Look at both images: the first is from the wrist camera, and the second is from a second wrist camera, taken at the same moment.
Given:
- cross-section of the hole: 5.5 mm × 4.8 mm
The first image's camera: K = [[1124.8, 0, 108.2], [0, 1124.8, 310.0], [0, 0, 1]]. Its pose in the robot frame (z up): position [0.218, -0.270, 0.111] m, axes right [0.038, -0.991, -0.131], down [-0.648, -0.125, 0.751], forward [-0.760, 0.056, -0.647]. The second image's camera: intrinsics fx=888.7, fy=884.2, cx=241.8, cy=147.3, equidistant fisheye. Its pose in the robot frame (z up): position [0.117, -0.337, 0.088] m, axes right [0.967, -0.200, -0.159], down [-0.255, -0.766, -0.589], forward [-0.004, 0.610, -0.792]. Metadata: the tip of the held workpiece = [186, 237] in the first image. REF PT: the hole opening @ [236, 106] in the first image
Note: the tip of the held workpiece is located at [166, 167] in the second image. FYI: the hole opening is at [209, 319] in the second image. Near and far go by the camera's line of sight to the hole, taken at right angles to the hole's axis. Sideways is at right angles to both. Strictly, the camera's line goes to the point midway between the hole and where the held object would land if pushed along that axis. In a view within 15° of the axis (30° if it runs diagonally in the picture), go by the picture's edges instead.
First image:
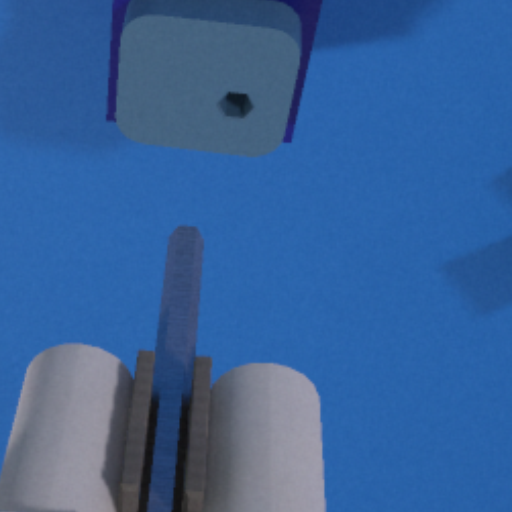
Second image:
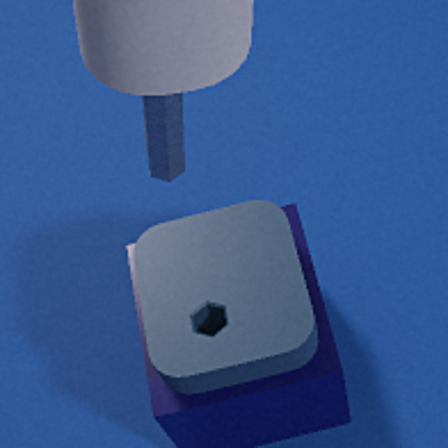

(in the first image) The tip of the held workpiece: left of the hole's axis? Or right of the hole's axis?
Left
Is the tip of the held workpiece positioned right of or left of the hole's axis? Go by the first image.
Left
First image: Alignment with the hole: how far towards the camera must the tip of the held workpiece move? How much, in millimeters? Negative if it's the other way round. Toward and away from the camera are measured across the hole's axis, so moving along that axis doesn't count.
-1.9
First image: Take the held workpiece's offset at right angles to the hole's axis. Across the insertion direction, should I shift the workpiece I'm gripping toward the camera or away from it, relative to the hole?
I should shift it away from the camera.
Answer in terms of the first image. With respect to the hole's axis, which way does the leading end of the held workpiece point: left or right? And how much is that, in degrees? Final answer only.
Left, 1°
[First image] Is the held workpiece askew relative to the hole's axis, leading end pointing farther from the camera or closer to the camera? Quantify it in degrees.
Farther, 11°
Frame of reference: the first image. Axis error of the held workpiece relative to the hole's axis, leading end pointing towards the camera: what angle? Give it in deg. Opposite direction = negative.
-11
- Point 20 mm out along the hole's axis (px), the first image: [228, 194]
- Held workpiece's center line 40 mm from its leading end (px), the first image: [166, 444]
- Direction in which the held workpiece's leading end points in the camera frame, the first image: [0.11, -0.62, 0.78]
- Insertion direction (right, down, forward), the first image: [0.13, -0.75, 0.65]
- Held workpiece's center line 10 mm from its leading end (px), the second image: [163, 114]
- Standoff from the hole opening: 31.5 mm
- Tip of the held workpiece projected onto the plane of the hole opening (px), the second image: [214, 286]
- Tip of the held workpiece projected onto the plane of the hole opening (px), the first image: [204, 94]
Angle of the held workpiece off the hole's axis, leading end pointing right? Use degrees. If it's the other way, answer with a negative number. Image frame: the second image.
-11
